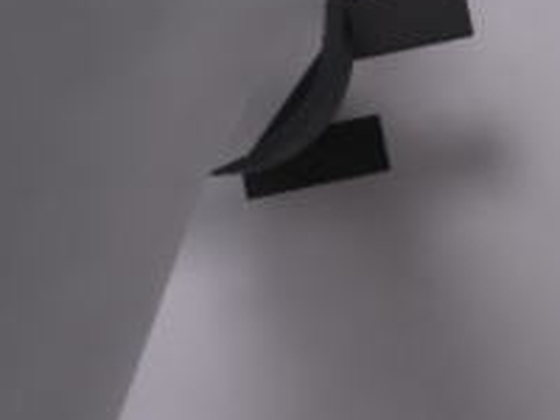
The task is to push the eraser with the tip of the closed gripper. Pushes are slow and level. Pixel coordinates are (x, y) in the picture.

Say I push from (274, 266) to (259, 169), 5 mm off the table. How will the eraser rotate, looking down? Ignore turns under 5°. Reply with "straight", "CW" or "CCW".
CW
